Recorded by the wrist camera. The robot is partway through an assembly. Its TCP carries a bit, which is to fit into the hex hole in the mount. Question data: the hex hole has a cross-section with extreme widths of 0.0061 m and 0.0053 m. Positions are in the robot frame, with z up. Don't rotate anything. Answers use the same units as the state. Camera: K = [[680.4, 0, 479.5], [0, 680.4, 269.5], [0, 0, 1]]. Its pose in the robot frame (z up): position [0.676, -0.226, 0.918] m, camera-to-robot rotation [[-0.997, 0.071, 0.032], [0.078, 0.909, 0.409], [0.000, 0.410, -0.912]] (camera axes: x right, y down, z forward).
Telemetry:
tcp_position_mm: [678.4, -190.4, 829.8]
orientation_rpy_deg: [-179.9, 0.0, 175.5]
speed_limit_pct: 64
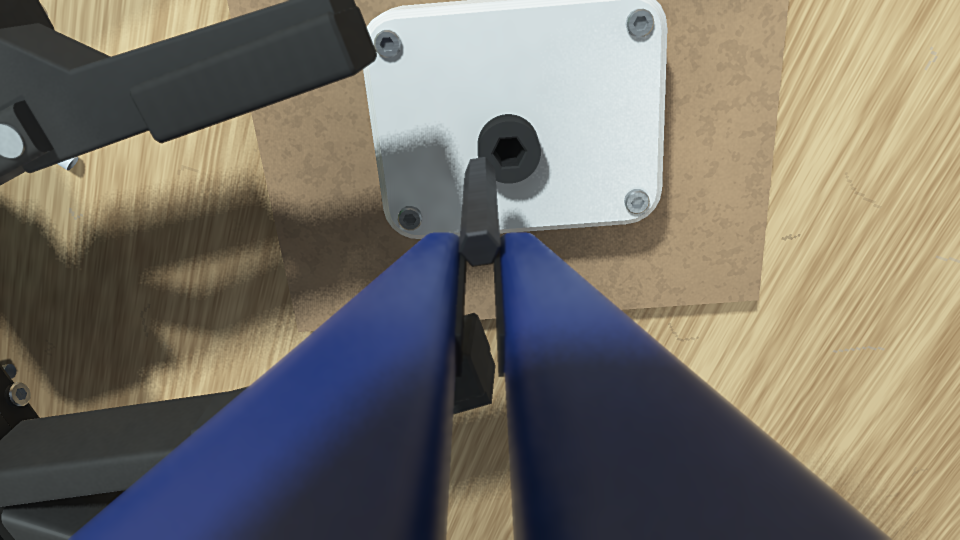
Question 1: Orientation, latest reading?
[-179.9, 0.0, 175.5]
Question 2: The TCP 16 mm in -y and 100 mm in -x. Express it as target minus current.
[-100.0, -16.0, 0.0]
